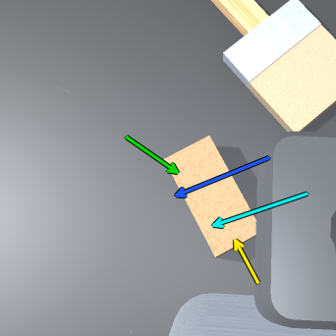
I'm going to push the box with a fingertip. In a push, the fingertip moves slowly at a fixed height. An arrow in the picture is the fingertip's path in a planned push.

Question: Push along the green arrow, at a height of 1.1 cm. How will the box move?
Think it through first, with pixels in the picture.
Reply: The push goes from [126, 137] to [176, 172].
In the picture, it goes mostly right.
The center of mass is at [212, 197].
The push's line passes through the center of mass.
Pushing right, through the center of mass, slides it with almost no turn.
Answer: It slides along with almost no turn.
